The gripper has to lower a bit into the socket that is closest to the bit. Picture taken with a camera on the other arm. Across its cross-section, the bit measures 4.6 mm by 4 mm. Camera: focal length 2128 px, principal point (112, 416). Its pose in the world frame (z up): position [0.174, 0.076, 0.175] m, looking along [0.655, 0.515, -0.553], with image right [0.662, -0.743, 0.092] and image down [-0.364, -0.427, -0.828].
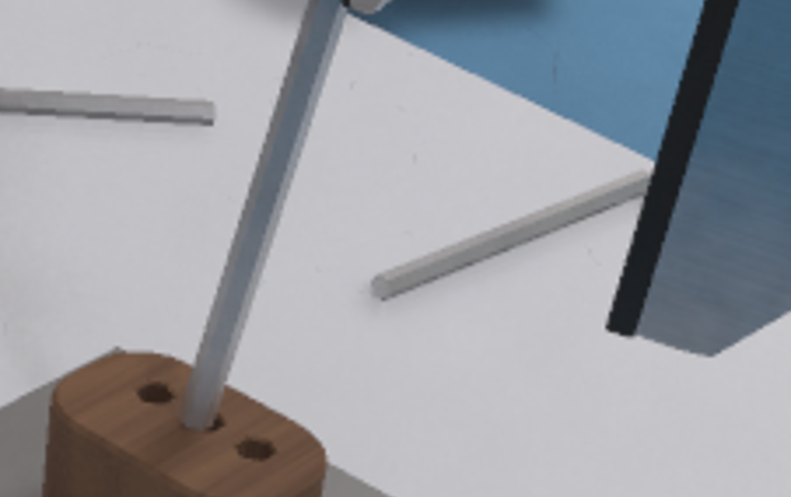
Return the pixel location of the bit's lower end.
(194, 422)

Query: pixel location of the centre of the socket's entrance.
(204, 419)

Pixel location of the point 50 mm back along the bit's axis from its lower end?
(308, 66)

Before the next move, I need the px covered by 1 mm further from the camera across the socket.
4.3

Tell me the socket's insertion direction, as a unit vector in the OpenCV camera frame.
[-0.09, 0.83, 0.55]

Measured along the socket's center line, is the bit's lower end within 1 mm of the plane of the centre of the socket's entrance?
yes

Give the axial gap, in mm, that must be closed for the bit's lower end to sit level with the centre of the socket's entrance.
0.4 mm

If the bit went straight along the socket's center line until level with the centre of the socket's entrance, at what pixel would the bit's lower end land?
(193, 425)

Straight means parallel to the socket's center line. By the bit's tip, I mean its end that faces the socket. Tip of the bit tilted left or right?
Left

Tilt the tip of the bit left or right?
Right

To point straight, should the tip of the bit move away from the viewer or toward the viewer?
away

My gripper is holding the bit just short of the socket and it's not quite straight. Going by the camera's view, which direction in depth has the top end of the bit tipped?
Away from the camera

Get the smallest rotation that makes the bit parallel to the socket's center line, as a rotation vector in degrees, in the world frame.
[-5, -7, 0]

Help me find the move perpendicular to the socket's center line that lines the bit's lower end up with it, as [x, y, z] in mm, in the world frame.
[2.0, -0.1, 0.0]

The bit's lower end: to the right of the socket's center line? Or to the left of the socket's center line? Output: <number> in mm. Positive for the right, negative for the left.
-1.2

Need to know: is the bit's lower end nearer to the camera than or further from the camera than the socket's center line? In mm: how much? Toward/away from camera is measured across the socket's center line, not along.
nearer, 1.6 mm

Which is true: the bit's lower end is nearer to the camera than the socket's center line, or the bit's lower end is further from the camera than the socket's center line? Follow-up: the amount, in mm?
nearer, 1.6 mm

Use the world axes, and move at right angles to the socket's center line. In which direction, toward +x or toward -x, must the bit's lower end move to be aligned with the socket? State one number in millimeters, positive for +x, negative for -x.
2.0

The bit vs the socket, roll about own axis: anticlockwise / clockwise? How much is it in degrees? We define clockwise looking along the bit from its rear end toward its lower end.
Hard to tell from this view: somewhere between 16 deg clockwise and 25 deg anticlockwise. I'd look again from closer, or from another side.

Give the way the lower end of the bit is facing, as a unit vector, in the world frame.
[-0.13, 0.09, -0.99]
